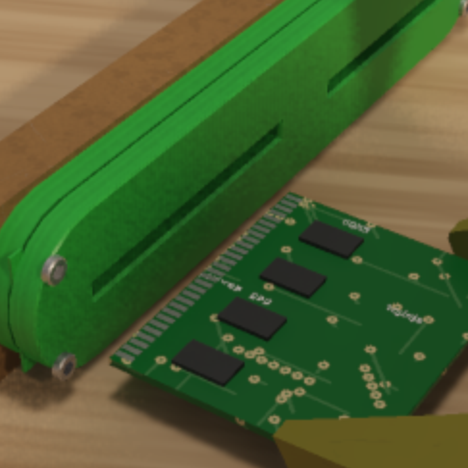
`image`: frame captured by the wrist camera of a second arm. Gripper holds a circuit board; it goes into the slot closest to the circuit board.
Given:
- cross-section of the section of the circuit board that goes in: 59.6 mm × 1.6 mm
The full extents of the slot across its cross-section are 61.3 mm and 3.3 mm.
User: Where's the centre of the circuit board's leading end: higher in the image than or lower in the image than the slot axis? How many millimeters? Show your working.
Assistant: Leading end at (205, 271), slot at (194, 204)
Gap along the axis ≈ 7.4 mm
Pushed straight in, it lands at (172, 258)
Its miss has a component of 57.6 px toward the bottom of the picture
Scale that way ≈ 5.31 px/mm
Offset = 57.6 / 5.31 = 10.8 mm
Answer: lower, 10.8 mm
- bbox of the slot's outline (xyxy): [94, 123, 280, 298]
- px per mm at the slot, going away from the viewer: 2.5
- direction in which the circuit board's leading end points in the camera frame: [-0.85, -0.37, 0.36]
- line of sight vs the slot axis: 62 degrees
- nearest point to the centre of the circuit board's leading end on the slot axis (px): (227, 217)
